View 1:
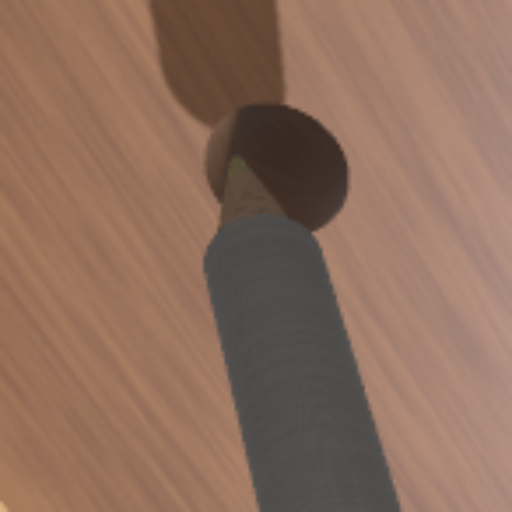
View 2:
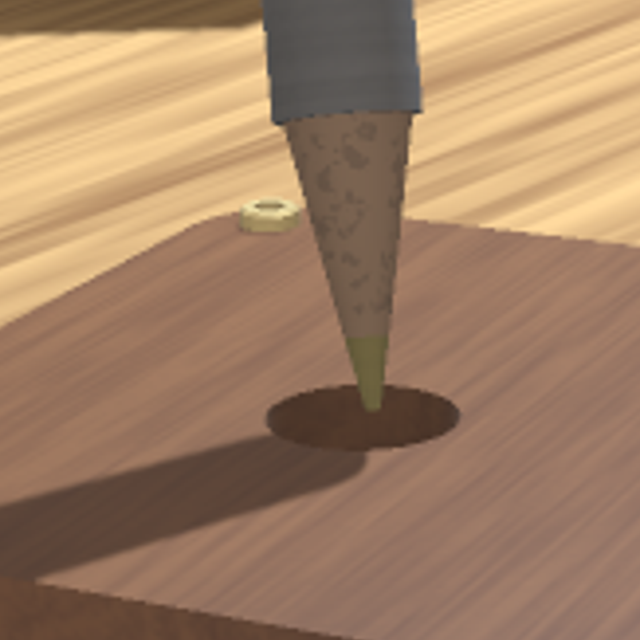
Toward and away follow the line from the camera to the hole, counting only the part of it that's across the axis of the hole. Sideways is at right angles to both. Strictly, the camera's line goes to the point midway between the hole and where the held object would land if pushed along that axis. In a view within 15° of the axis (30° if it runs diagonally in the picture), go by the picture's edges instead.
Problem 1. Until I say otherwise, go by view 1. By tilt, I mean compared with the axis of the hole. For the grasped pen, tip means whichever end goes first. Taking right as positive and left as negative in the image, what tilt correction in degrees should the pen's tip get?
19.1°
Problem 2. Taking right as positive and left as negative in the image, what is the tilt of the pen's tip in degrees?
-19.1°
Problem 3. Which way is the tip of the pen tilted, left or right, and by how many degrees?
Left, 19.1 degrees
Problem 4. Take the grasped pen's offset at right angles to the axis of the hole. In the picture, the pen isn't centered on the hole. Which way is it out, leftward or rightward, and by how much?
Leftward, 3 mm
